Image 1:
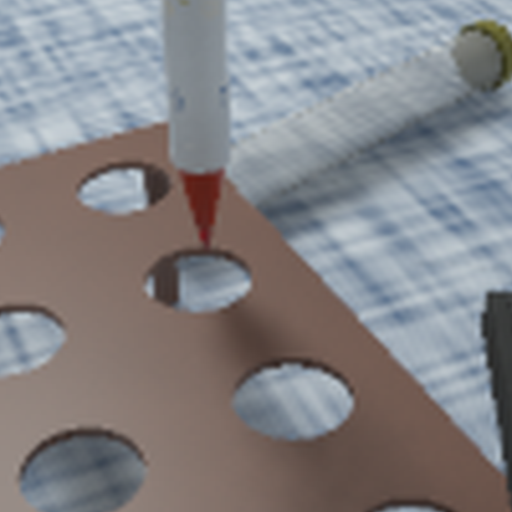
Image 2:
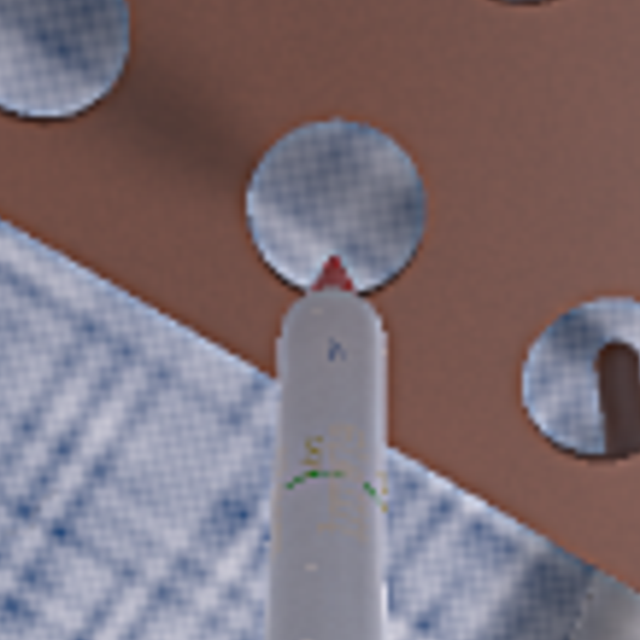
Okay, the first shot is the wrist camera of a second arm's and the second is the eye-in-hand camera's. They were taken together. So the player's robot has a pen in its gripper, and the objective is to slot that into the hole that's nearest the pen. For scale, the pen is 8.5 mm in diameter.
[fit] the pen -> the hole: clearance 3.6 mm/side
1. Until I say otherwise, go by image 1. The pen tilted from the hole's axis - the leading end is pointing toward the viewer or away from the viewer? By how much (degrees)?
0.1° away
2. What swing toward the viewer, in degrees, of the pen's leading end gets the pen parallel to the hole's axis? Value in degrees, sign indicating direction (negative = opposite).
0.1
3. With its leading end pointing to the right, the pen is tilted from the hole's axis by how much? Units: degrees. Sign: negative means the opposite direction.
0.0
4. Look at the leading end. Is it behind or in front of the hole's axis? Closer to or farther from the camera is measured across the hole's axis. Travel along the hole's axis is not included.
behind
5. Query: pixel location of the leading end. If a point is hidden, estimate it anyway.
[206, 247]
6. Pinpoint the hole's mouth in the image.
[198, 278]
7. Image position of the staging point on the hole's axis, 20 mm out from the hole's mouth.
[191, 160]
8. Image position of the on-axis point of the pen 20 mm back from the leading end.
[199, 126]
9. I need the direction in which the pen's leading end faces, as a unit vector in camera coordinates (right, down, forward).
[0.02, 0.76, 0.65]
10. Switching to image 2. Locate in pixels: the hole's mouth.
[336, 213]
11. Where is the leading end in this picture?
[334, 259]
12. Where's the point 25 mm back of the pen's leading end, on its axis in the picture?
[330, 395]
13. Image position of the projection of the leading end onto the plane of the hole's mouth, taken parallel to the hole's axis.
[334, 238]
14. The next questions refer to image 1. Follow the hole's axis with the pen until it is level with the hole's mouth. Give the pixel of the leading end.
[207, 271]
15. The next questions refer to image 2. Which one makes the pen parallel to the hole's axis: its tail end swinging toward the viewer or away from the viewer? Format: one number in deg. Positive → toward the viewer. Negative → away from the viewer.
-0.1
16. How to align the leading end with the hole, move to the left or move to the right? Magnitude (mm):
0.1 mm right
